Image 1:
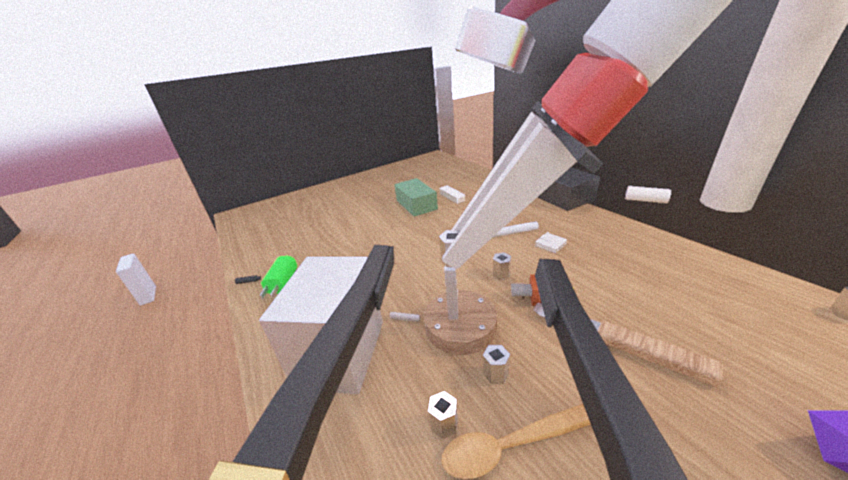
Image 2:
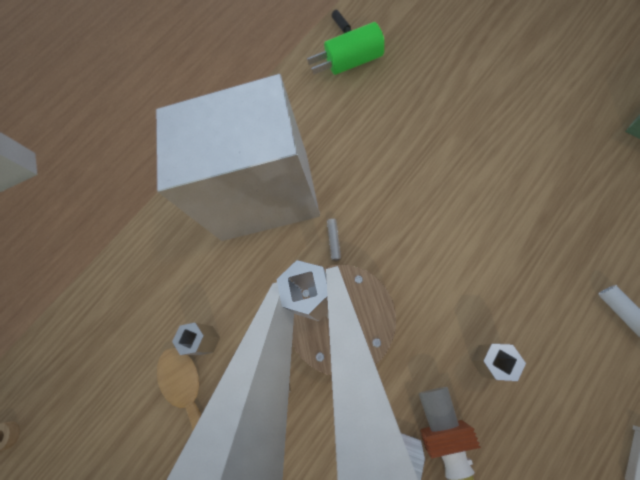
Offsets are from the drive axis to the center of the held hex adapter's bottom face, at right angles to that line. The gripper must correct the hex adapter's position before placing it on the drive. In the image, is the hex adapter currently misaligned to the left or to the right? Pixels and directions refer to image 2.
To the left
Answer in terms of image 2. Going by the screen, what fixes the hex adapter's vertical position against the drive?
Bring it higher
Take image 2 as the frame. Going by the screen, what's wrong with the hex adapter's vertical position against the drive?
It's low
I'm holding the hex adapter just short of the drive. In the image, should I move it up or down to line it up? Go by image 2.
up
